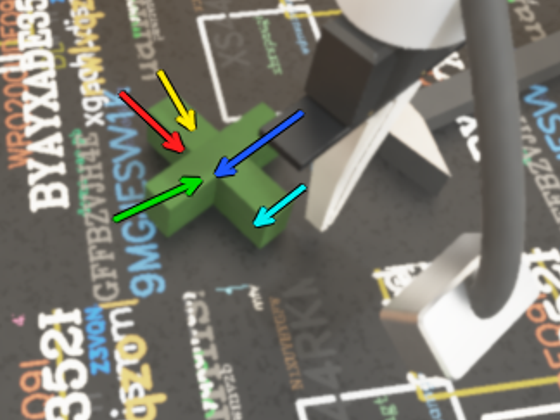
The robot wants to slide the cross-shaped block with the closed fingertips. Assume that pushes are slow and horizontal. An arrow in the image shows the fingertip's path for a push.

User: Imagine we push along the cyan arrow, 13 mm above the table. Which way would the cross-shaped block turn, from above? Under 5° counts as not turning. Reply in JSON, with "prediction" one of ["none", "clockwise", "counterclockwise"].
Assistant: {"prediction": "clockwise"}

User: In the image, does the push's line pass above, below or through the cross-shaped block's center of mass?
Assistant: Below it

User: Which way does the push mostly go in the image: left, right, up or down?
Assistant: left

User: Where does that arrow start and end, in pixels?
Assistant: From (303, 187) to (257, 223)
